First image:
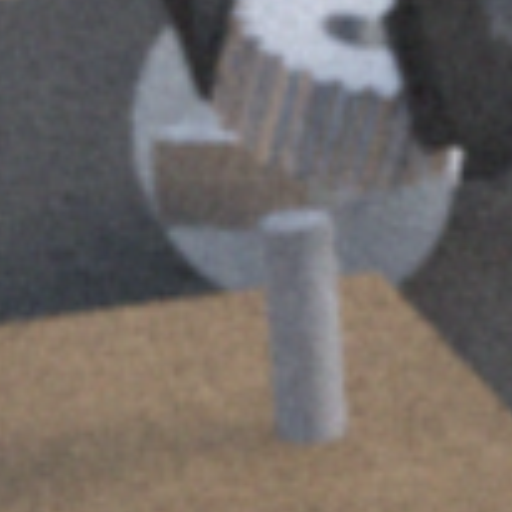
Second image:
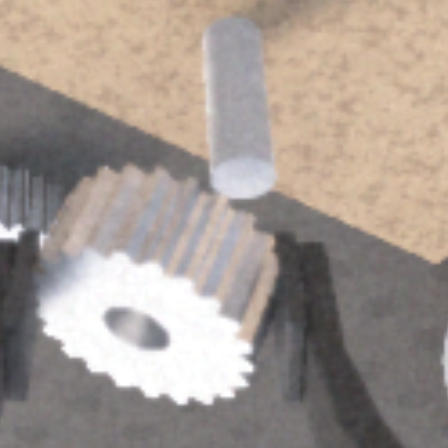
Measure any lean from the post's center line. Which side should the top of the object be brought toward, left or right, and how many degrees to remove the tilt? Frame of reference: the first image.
Left, 17°
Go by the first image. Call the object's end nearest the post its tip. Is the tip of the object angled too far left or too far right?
Too far left
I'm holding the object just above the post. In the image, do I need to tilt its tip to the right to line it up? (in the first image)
Yes
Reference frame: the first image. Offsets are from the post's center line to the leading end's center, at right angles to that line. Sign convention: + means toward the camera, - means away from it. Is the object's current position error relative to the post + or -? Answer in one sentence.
The error is +.
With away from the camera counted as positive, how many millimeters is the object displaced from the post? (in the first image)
-7.0 mm
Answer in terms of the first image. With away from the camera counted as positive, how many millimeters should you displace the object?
7.0 mm
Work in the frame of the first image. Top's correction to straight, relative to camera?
15° away from the camera.
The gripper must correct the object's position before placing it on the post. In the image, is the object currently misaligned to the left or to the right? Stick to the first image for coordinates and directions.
To the right
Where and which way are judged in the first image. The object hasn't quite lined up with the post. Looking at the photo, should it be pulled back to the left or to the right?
It should be pulled back to the left.
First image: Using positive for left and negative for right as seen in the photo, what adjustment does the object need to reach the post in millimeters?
+4.2 mm
